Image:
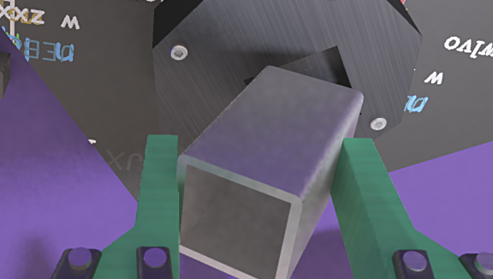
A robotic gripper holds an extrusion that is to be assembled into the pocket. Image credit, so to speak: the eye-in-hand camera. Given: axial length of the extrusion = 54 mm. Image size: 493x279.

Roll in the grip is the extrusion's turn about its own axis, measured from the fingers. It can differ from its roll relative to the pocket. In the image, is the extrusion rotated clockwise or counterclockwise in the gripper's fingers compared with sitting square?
clockwise
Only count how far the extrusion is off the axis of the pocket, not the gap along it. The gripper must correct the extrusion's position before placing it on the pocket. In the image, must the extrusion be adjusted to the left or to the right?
To the right
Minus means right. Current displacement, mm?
2 mm
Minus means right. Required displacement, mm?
-2 mm
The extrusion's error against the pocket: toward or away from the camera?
Toward
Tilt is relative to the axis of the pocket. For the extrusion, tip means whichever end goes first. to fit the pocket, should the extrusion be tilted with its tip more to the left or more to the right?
left
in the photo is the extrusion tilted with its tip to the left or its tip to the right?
right
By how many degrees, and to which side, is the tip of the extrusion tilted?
24° to the right
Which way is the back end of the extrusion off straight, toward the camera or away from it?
Toward the camera, by 20°.
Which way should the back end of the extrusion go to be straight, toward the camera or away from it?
Away from the camera, by 20°.
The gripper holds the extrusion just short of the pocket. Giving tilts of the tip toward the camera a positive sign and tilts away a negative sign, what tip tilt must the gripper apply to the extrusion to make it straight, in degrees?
+20°
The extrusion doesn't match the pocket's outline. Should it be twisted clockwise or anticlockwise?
anticlockwise
